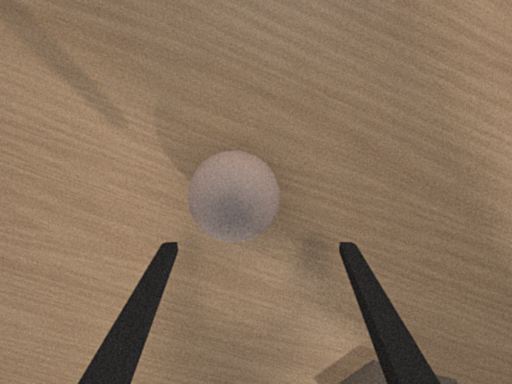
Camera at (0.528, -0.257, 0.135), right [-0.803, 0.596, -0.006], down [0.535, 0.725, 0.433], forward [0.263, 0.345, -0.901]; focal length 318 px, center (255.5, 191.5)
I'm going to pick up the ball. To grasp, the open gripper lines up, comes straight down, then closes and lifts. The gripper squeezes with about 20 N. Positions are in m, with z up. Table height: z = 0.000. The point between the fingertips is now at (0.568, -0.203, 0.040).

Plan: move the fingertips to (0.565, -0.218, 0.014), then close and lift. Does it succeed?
Yes

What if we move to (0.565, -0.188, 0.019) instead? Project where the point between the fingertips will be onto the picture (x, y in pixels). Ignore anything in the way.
(284, 236)

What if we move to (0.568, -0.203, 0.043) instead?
(258, 250)
